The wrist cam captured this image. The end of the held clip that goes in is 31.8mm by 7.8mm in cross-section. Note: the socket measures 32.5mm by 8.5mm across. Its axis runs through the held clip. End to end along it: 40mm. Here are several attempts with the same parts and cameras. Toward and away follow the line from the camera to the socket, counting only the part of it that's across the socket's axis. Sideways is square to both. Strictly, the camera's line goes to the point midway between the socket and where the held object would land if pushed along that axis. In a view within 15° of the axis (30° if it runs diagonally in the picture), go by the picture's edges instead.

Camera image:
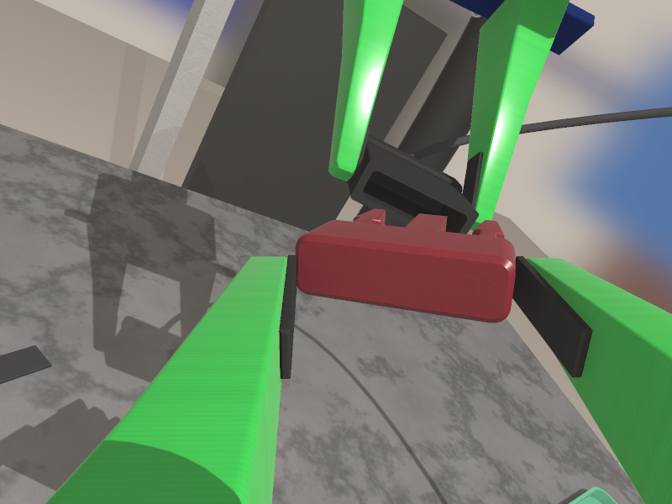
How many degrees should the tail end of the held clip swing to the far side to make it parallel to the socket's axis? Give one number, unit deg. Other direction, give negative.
+18
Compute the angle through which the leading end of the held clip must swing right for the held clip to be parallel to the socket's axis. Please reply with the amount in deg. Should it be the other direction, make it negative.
-12
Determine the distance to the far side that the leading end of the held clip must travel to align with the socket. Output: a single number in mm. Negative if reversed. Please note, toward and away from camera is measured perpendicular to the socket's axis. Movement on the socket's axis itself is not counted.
+6.0

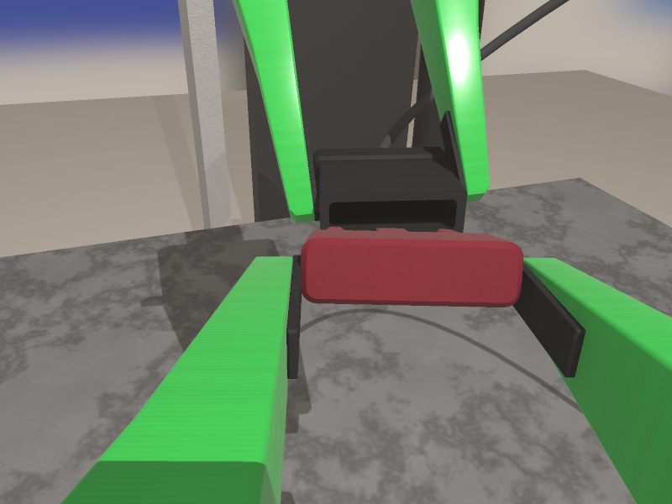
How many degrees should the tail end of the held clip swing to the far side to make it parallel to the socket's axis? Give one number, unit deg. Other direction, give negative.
+20
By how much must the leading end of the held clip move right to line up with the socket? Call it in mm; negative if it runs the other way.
+2.9
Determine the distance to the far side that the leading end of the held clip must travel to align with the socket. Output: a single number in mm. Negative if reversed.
-0.7
